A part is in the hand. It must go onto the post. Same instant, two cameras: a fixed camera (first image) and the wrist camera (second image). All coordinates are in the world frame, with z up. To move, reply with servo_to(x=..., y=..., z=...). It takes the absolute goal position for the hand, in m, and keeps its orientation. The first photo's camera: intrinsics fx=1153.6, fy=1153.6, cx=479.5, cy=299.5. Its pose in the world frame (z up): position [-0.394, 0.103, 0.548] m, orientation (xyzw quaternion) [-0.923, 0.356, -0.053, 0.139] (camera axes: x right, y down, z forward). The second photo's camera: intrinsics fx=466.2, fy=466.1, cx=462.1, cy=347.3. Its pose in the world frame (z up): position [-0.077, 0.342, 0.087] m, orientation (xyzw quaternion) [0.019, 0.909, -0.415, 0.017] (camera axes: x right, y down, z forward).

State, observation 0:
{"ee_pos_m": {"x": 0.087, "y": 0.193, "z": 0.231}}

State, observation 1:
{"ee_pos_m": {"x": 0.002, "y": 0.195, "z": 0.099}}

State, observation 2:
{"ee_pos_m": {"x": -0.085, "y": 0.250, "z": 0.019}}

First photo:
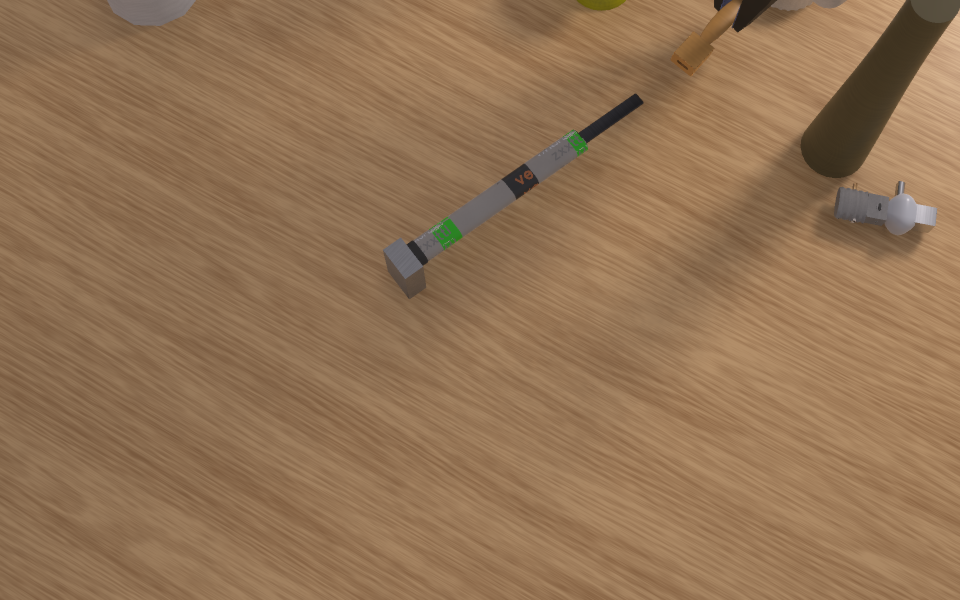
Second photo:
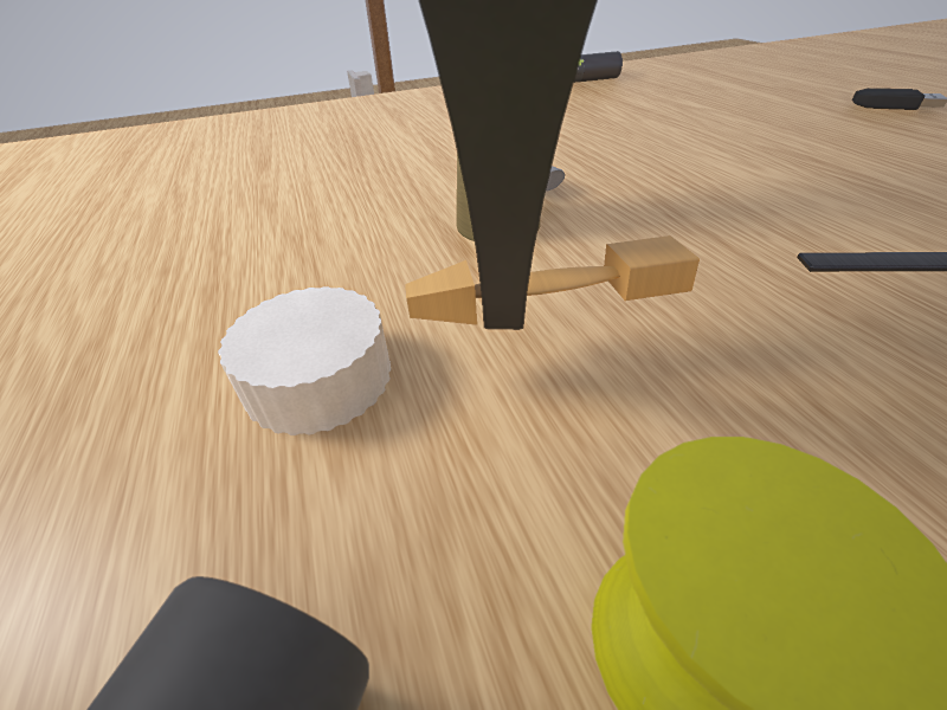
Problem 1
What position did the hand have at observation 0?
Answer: {"x": 0.087, "y": 0.193, "z": 0.231}
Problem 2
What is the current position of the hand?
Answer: {"x": -0.085, "y": 0.250, "z": 0.019}
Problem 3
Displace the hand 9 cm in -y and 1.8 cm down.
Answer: servo_to(x=-0.085, y=0.160, z=0.001)
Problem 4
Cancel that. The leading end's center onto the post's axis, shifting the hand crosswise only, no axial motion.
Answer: servo_to(x=-0.085, y=0.249, z=0.018)
